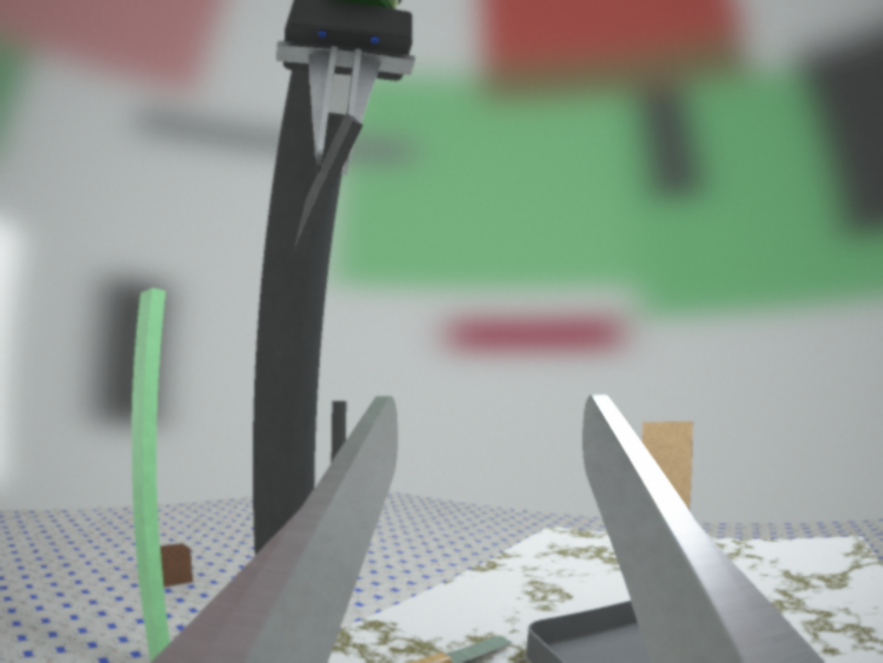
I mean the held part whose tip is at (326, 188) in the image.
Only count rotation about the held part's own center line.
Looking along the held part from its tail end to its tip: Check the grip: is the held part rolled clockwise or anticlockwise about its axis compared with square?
Anticlockwise
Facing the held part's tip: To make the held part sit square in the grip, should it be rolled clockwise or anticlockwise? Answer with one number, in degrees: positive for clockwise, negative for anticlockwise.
-18
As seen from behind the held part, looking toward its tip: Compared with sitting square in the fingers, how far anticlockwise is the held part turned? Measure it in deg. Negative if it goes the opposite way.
+18
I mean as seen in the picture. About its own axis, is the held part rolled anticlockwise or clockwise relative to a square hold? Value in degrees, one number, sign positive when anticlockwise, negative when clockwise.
-18
